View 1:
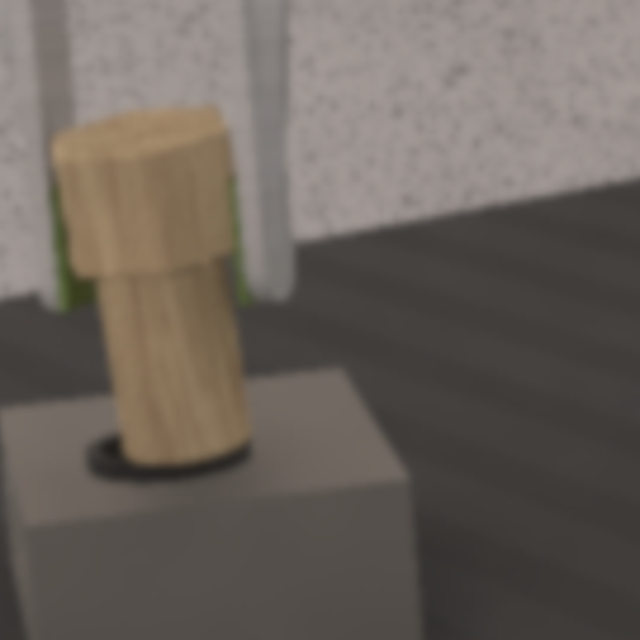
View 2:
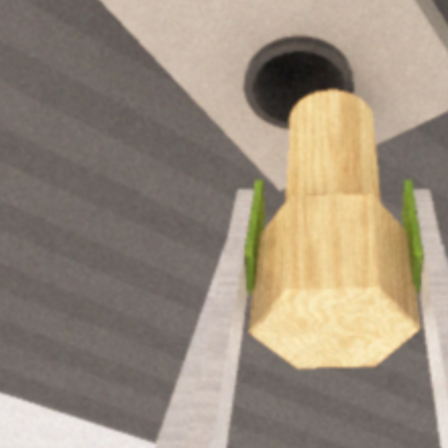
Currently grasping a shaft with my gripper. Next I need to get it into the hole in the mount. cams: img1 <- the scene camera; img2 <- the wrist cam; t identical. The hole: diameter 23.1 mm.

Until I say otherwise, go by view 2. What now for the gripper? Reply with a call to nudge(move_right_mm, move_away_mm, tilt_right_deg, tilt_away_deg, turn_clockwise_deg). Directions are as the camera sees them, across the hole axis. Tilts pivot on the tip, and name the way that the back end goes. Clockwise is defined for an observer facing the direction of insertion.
nudge(-8.0, -8.5, 2, -5, 0)
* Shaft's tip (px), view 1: (188, 441)
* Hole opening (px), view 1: (167, 442)
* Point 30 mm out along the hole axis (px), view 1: (152, 263)
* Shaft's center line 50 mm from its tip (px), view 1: (141, 143)
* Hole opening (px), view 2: (299, 88)
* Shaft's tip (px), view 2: (331, 120)
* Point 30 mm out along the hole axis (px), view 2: (298, 181)
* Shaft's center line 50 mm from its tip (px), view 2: (334, 320)
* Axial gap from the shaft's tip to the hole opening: 2.6 mm
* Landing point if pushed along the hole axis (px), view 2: (331, 114)
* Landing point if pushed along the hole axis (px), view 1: (189, 456)
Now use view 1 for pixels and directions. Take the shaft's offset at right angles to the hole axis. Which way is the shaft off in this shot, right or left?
It's off to the right.
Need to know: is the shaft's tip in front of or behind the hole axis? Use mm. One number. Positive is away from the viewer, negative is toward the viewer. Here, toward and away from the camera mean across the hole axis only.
-11.1
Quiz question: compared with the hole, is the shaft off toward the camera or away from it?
Toward it
